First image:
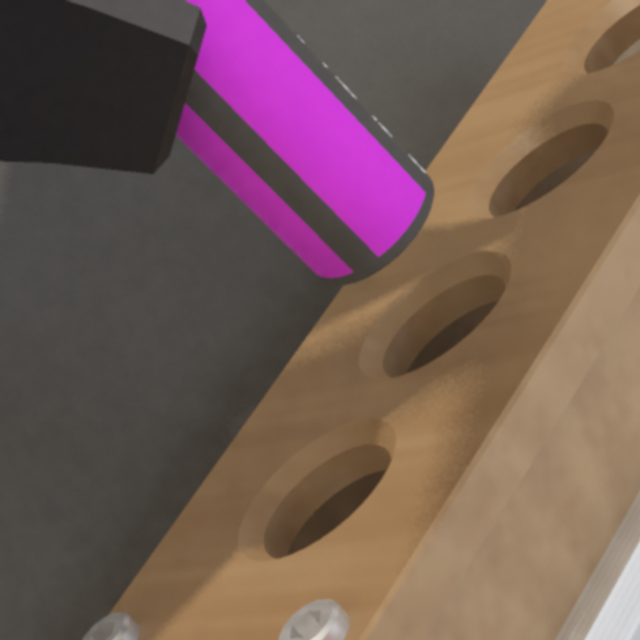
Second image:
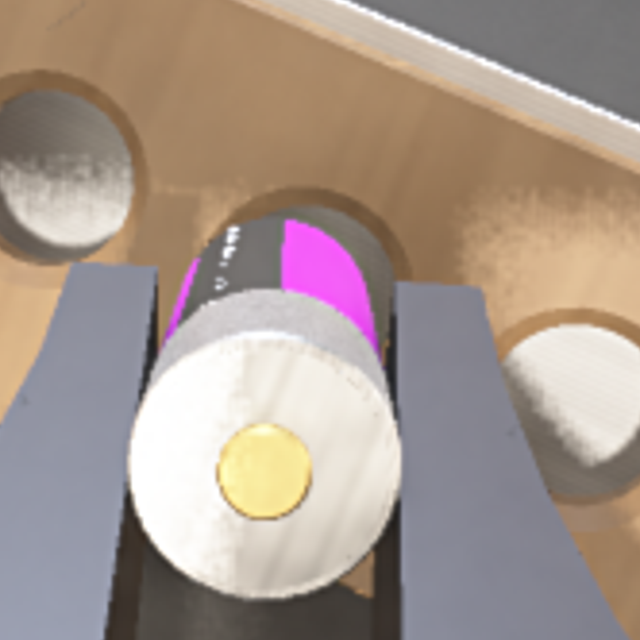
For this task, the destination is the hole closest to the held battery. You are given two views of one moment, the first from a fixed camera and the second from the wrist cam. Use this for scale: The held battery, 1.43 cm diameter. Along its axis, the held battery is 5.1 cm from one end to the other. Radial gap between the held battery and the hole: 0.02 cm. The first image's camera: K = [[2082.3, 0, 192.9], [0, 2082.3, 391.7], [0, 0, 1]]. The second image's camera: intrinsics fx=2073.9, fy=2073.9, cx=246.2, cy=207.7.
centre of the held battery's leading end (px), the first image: [377, 229]
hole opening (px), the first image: [433, 314]
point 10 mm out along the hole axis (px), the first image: [374, 240]
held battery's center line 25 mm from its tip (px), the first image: [209, 56]
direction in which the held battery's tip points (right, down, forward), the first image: [0.65, 0.59, 0.47]
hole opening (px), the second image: [304, 298]
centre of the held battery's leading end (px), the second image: [274, 310]
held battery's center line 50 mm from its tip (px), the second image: [264, 469]
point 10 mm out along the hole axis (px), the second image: [282, 317]
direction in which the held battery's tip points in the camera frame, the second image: [0.02, -0.12, 0.99]
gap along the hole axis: 10.6 mm
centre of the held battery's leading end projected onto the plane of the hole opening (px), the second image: [297, 290]
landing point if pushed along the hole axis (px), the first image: [439, 308]
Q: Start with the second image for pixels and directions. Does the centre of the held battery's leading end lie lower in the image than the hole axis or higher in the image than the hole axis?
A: higher
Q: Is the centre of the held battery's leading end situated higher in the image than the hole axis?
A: yes
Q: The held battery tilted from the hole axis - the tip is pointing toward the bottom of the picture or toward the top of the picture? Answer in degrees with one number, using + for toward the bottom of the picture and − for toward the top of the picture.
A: 0
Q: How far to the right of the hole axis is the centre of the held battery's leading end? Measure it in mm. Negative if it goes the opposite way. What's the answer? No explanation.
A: -0.6
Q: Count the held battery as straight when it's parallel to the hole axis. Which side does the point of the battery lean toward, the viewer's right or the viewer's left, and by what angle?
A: The viewer's left, 9°
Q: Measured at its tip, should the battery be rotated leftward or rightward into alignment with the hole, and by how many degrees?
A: Rightward, 9°
